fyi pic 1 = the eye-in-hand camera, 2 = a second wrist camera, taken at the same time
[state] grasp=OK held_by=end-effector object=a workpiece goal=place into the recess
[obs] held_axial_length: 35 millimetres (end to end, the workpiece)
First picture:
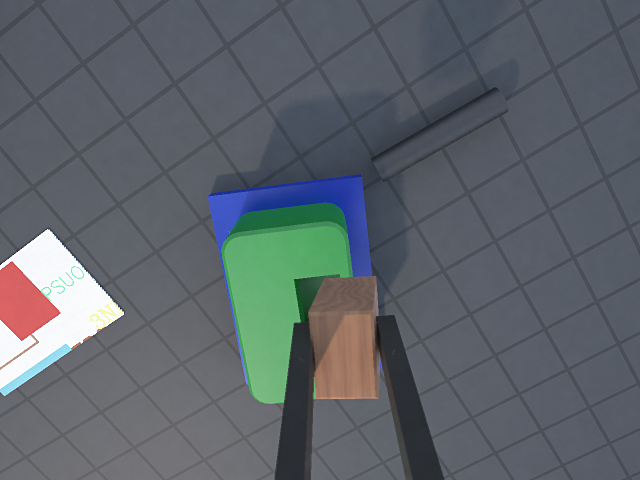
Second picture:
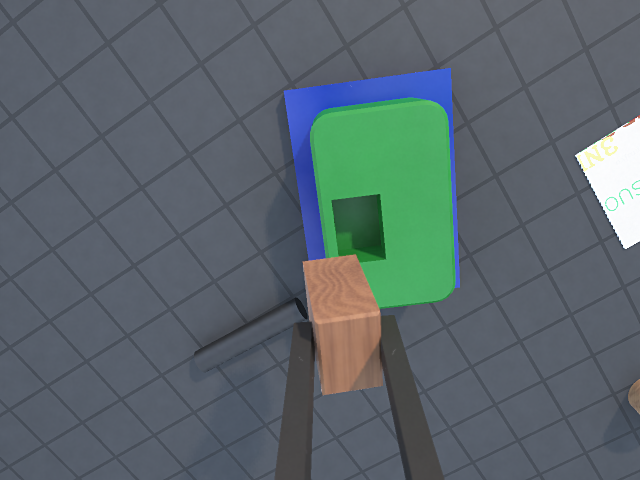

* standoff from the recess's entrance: 29.5 mm

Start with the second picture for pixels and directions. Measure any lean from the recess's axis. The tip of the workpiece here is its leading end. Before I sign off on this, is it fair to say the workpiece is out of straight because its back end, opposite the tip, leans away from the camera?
Yes

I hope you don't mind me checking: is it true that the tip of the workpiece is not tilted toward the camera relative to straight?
No
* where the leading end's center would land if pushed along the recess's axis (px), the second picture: (330, 259)
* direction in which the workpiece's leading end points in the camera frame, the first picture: [0.14, -0.20, 0.97]
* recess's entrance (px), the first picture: (321, 306)
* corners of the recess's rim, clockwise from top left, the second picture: (331, 200), (380, 193), (386, 259), (339, 265)
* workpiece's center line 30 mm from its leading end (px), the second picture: (347, 344)
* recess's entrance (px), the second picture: (359, 230)

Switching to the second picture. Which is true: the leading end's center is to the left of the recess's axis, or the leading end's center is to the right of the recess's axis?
left

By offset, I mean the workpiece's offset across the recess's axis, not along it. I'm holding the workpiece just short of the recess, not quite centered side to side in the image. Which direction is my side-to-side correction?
Rightward.
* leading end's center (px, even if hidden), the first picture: (352, 312)
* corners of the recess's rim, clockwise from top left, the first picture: (293, 279), (339, 273), (347, 332), (303, 337)

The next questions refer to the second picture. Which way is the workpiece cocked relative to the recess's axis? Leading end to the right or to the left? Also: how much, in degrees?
left, 7°

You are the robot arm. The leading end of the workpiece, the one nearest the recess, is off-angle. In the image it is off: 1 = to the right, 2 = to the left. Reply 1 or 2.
2
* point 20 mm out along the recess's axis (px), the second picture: (363, 247)
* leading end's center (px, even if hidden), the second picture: (331, 290)
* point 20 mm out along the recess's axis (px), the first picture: (320, 330)

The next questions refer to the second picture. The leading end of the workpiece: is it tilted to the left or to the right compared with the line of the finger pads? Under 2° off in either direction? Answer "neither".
left

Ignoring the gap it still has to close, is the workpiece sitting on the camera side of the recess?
No
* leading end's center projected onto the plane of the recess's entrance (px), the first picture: (348, 279)
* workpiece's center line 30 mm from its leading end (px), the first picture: (345, 349)

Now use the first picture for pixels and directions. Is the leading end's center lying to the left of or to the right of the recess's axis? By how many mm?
right, 11.7 mm
